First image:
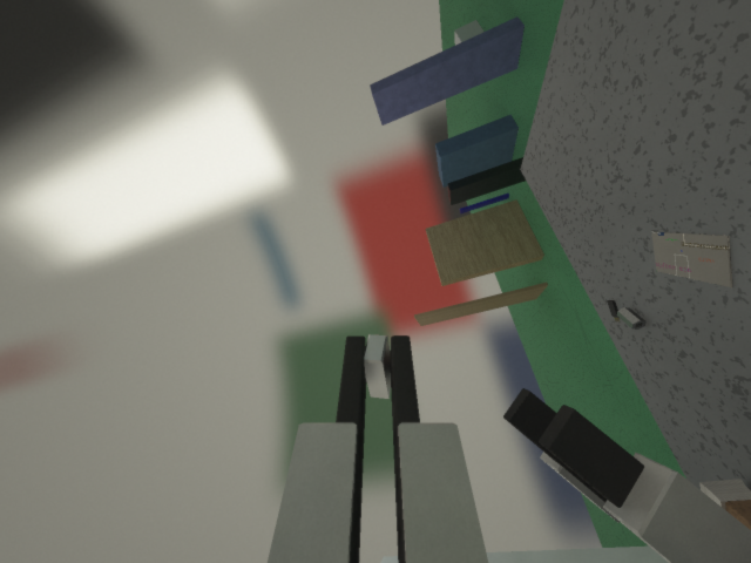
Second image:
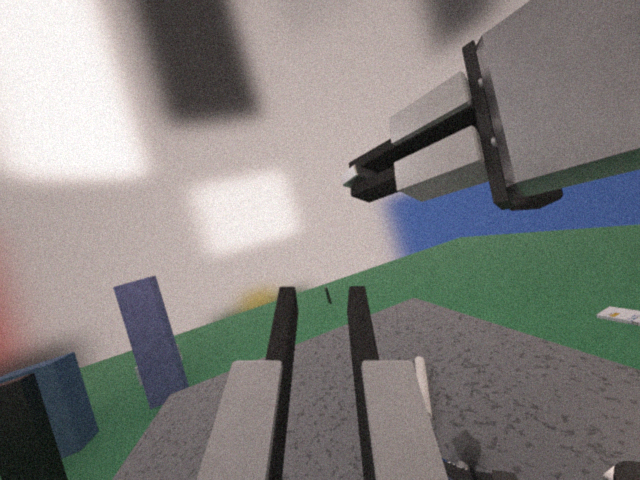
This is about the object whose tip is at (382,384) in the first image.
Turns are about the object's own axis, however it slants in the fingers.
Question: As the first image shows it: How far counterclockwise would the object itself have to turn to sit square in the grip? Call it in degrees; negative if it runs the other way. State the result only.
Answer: +10
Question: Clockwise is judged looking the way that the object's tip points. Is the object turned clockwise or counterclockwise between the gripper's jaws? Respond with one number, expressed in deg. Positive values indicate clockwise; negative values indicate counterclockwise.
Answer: +10
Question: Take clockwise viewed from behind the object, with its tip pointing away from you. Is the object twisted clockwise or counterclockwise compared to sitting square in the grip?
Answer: Clockwise
